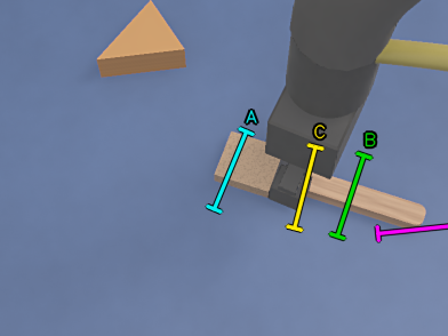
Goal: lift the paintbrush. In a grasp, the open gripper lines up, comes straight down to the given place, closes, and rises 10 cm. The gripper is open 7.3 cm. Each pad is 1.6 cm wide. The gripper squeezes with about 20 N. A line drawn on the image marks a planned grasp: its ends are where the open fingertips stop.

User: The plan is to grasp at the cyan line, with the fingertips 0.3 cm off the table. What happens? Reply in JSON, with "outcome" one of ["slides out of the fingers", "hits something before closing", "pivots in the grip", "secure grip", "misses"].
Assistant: {"outcome": "secure grip"}
